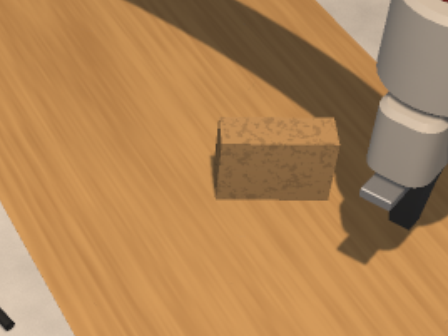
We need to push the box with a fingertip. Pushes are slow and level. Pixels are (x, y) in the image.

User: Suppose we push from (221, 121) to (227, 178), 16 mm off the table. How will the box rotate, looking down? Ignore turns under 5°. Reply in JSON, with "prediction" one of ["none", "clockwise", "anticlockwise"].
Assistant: {"prediction": "anticlockwise"}
